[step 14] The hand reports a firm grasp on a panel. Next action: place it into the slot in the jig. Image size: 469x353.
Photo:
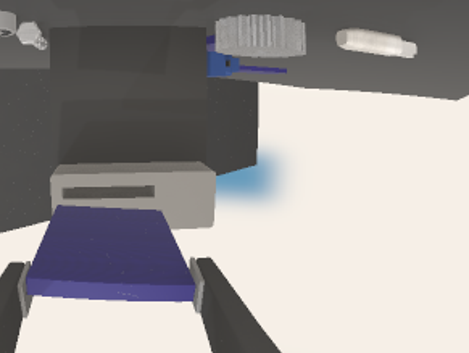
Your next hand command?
Turn the panel 4° counterclockwise, as seen from its back end. Move the panel 3.7 mm to the near side. Then guide it straight in.

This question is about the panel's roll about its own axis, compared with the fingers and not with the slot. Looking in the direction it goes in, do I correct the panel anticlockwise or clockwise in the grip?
anticlockwise

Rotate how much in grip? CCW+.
+4°
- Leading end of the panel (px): (109, 213)
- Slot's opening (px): (108, 192)
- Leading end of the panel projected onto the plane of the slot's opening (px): (108, 199)
